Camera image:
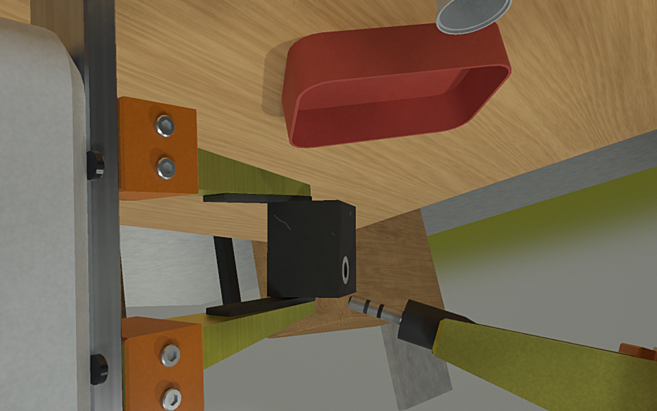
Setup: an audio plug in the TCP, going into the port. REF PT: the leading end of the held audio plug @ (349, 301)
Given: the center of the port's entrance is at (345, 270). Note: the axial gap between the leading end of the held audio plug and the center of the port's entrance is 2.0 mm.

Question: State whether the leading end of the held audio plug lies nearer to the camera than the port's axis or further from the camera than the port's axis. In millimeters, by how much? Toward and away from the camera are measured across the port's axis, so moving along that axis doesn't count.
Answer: nearer, 4.2 mm
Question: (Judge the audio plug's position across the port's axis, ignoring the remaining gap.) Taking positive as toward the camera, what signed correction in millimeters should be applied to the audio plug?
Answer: -4.2 mm
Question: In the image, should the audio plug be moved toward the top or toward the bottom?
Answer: Top
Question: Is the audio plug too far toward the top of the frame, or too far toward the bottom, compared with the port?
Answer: Too far toward the bottom
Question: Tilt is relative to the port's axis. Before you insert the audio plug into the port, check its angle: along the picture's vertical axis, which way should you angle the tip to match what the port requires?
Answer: Down
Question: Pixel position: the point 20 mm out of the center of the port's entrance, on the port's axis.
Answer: (423, 270)
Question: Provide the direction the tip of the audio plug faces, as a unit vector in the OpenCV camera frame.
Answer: [-0.93, -0.26, 0.28]
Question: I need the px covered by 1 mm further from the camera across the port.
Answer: 0.9
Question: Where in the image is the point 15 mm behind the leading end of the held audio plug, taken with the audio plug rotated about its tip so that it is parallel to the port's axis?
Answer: (409, 302)
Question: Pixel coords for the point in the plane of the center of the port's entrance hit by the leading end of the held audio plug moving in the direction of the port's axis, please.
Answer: (341, 300)
